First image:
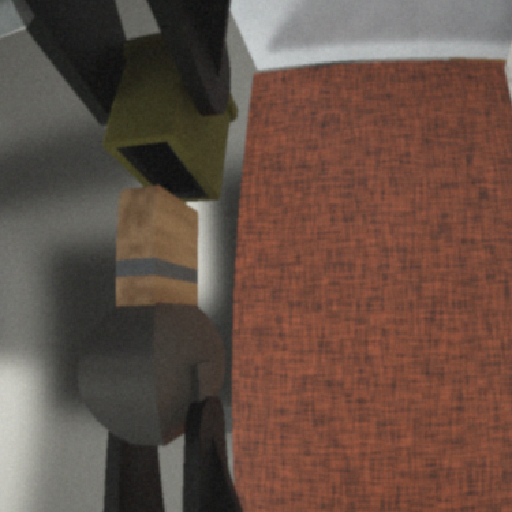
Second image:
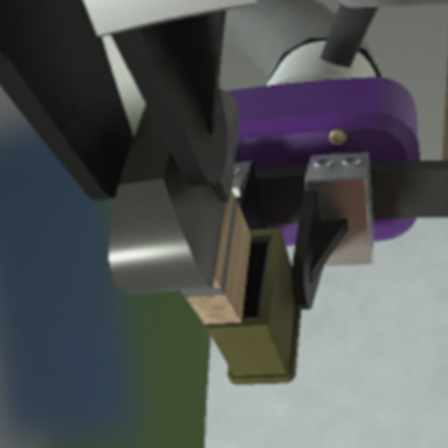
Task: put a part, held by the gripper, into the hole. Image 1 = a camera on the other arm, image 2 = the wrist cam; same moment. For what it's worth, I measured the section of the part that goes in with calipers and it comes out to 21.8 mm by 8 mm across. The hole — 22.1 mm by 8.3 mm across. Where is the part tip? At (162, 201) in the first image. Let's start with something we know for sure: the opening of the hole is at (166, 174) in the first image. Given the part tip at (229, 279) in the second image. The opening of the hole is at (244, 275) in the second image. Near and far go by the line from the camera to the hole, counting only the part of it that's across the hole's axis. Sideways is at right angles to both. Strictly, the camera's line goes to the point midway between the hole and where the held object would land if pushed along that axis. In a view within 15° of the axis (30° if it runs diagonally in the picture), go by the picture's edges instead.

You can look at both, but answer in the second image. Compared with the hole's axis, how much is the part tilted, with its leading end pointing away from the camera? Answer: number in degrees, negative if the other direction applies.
9

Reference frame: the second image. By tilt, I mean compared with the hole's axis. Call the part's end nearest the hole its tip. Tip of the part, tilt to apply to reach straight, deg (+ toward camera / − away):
9°

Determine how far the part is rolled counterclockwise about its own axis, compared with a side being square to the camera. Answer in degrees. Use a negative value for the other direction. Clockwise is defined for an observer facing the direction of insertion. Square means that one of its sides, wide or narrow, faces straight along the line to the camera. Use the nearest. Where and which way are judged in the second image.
-31

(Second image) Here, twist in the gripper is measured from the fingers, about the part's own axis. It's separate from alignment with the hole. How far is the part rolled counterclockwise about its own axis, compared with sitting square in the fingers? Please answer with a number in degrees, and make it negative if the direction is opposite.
0

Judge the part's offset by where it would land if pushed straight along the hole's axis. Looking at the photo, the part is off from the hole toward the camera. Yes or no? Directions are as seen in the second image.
Yes

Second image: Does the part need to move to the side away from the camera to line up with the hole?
Yes
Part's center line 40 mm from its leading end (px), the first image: (165, 401)
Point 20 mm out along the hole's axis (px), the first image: (153, 273)
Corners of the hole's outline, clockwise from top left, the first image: (122, 150), (163, 144), (203, 195), (168, 197)
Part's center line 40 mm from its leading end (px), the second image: (167, 161)
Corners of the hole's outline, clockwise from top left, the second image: (234, 240), (268, 238), (256, 313), (220, 316)
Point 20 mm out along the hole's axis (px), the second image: (221, 214)
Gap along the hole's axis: 3.8 mm
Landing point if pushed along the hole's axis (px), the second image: (233, 290)
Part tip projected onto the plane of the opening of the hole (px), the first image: (165, 184)
